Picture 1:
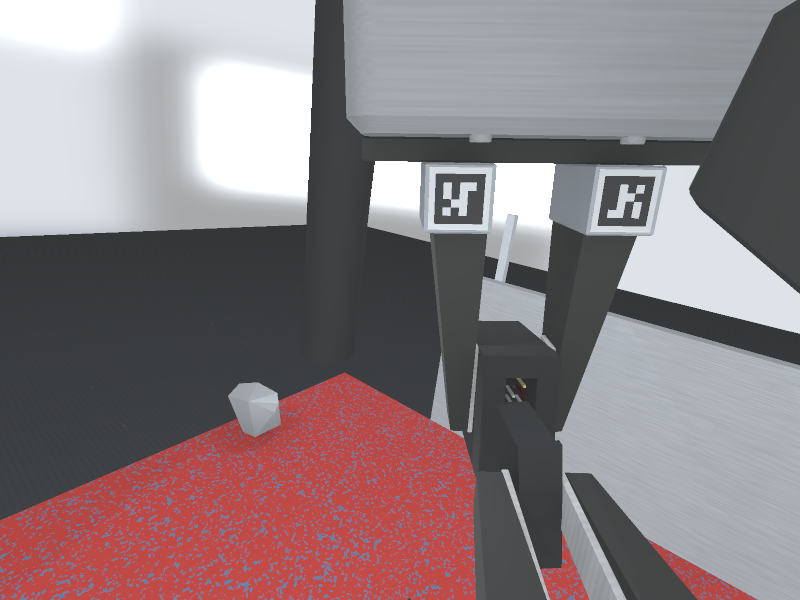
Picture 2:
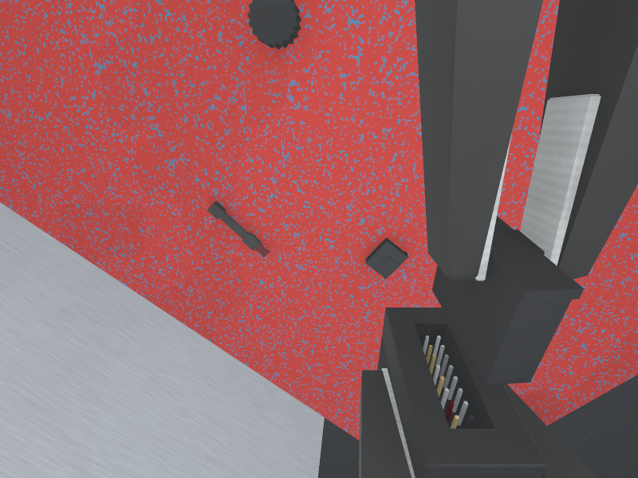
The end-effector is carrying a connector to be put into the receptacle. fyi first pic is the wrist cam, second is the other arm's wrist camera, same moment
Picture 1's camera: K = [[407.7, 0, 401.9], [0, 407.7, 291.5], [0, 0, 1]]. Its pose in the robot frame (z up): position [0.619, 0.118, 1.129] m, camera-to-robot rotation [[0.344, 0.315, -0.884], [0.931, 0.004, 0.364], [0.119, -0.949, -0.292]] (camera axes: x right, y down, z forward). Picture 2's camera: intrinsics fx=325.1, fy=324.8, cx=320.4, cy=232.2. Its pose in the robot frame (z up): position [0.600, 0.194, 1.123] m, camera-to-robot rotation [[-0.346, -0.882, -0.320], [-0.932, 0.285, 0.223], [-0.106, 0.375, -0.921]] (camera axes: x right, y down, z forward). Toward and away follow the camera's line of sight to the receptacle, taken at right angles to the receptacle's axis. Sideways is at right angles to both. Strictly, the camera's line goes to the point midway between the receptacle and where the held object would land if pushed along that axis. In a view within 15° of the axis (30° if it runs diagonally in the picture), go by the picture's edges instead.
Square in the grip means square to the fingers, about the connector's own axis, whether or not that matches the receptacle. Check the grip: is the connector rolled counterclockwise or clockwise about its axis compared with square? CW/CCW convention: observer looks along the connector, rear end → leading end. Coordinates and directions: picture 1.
Counterclockwise
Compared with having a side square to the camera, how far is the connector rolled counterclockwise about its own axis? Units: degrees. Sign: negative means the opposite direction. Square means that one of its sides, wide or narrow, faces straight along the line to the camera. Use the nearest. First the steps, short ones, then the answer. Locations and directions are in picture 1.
Across its leading end, its midline runs from [495, 450] to [527, 448]
Square to the camera, that would run from [496, 455] to [526, 442]
So it's rolled about 23° clockwise
Answer: -23
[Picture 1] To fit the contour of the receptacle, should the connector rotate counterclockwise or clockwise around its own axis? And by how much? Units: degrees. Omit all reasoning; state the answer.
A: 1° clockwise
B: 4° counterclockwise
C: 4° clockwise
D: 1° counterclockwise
C
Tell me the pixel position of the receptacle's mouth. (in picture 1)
[518, 423]
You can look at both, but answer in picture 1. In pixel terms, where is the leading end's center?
[511, 449]
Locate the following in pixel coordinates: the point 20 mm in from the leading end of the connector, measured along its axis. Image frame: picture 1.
[535, 499]
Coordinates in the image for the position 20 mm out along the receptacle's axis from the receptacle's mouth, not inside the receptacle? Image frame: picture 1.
[542, 463]
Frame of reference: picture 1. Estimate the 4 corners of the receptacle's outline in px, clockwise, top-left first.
[506, 378], [537, 378], [531, 467], [501, 466]
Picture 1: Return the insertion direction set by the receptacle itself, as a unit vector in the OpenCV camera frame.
[0.00, -0.16, 0.99]
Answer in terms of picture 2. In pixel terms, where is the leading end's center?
[472, 329]
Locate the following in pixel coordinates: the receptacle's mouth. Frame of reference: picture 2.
[448, 367]
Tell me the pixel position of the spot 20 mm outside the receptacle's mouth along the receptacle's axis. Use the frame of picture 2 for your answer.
[468, 300]
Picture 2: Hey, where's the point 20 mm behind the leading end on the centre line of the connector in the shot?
[497, 254]
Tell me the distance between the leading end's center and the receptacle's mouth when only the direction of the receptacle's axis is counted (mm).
9.4 mm
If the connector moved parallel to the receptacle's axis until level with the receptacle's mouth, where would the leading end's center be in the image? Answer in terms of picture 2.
[463, 358]
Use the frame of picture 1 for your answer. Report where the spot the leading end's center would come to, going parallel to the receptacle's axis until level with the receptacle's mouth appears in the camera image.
[502, 431]
